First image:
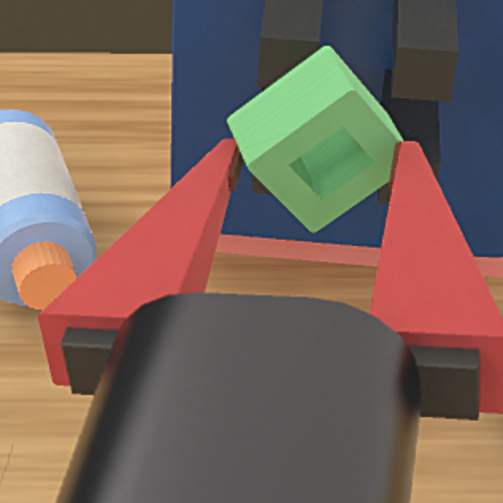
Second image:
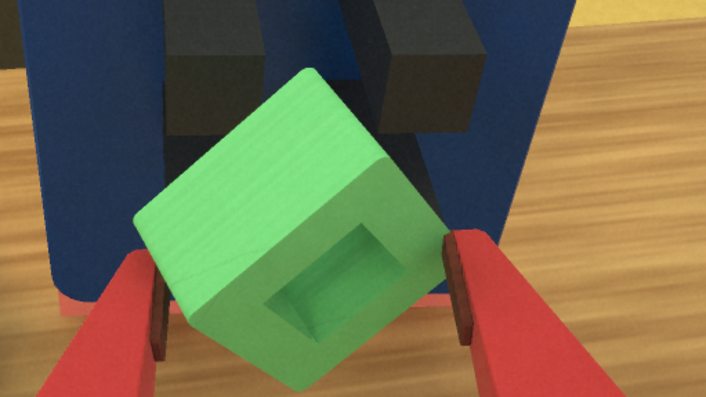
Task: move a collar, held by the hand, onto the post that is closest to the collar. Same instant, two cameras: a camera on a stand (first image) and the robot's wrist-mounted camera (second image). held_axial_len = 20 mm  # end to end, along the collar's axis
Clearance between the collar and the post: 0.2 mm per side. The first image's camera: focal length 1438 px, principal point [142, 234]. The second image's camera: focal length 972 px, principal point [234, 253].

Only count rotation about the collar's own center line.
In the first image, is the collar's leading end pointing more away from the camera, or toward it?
Away
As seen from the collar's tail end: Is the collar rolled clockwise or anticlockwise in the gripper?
Anticlockwise
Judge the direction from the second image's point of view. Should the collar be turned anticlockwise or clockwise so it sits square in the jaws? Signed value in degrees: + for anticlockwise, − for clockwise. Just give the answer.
-28
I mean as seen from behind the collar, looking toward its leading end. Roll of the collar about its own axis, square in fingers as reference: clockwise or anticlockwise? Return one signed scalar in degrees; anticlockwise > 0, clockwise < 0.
28
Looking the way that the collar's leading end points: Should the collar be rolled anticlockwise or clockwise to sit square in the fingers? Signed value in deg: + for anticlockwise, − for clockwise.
-28
